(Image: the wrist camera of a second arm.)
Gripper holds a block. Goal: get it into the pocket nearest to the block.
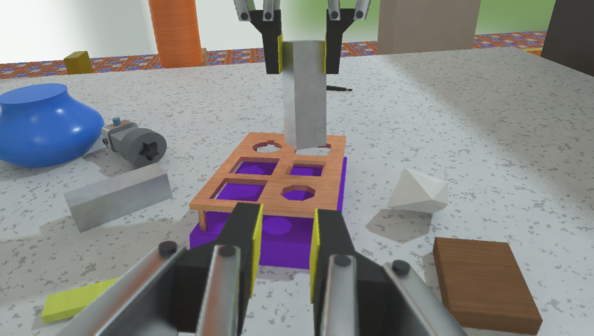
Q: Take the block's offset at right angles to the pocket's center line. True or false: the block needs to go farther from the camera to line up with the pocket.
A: True

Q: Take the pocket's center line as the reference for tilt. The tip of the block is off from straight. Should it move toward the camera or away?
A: away

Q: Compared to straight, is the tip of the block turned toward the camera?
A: Yes

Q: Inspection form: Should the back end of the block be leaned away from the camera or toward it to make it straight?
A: The back end should be leaned 3° toward the camera.
